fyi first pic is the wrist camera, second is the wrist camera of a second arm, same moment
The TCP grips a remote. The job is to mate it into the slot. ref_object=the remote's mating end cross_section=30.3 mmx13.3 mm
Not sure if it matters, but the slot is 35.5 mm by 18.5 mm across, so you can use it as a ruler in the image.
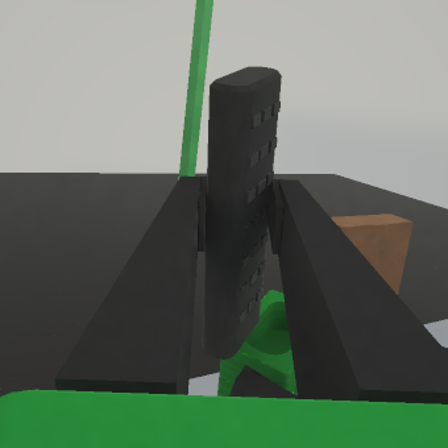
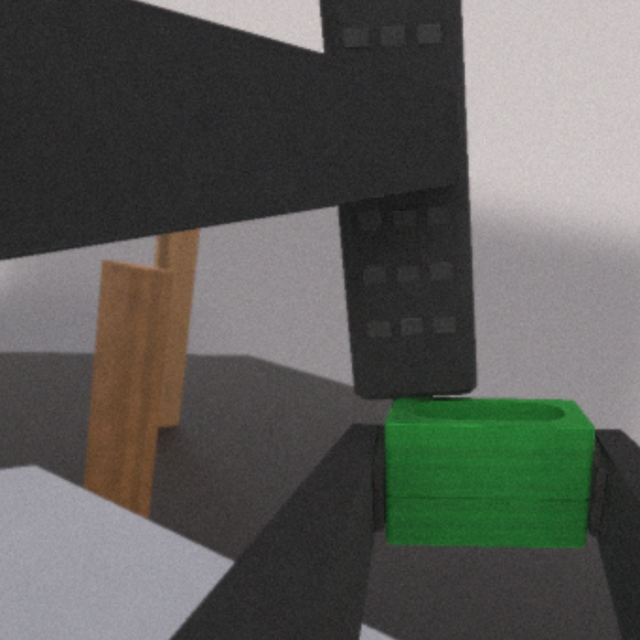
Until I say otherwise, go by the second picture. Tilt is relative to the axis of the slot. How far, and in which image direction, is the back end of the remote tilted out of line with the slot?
4° to the left
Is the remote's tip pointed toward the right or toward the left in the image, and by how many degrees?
Toward the right, 4°
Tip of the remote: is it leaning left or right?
Right.
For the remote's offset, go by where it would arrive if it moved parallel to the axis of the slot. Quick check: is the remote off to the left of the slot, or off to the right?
It's off to the left.
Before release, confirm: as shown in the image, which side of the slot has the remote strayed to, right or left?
Left
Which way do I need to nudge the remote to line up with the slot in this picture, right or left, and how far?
Right, 17.1 mm
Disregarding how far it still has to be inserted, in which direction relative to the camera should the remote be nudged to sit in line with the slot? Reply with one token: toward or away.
toward
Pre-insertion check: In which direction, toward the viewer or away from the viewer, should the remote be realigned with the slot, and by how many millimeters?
Toward the viewer, 12.3 mm
